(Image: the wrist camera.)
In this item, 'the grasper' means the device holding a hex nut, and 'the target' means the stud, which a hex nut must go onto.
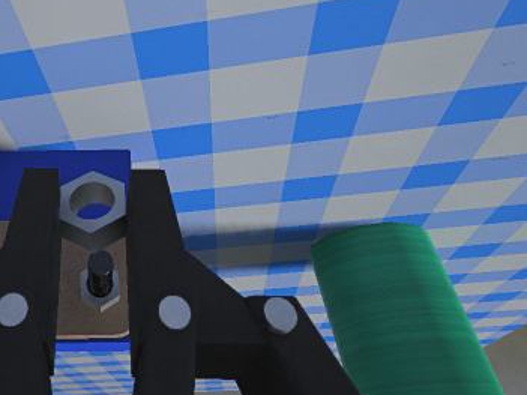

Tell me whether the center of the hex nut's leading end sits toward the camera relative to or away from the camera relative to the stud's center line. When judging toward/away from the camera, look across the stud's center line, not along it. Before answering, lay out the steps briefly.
Leading end at (95, 221), stud at (100, 262)
Gap along the axis ≈ 54.8 mm
Pushed straight on, it lands at (94, 301)
Its miss has a component of 39.5 px toward the camera
Scale that way ≈ 3.51 px/mm
Offset = 39.5 / 3.51 = 11.3 mm
So: Toward
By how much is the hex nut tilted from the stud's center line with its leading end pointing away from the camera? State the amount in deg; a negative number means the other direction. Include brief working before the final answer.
Leading end at (95, 221)
10 mm back along its center line: (89, 189)
If it were straight, that would be at (96, 198)
The difference has a component of 10.0 px away from the camera
At about 4.89 px/mm, that's 10.0 / 4.89 = 2.0 mm
Its tail end leans asin(2.0 / 10) = 12° that way, so its leading end points toward the camera
So: -12
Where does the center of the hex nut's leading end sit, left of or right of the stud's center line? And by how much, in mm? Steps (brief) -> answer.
Leading end at (95, 221), stud at (100, 262)
Gap along the axis ≈ 54.8 mm
Pushed straight on, it lands at (94, 301)
Its miss has a component of 5.4 px left
Scale that way ≈ 3.39 px/mm
Offset = 5.4 / 3.39 = 1.6 mm
So: 1.6 mm left
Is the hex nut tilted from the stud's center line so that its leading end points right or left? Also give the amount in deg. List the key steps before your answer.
Leading end at (95, 221)
10 mm back along its center line: (89, 189)
If it were straight, that would be at (96, 198)
The difference has a component of 6.8 px left
At about 5.31 px/mm, that's 6.8 / 5.31 = 1.3 mm
Its tail end leans asin(1.3 / 10) = 7° that way, so its leading end points right
So: 7° right
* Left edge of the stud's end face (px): (88, 261)
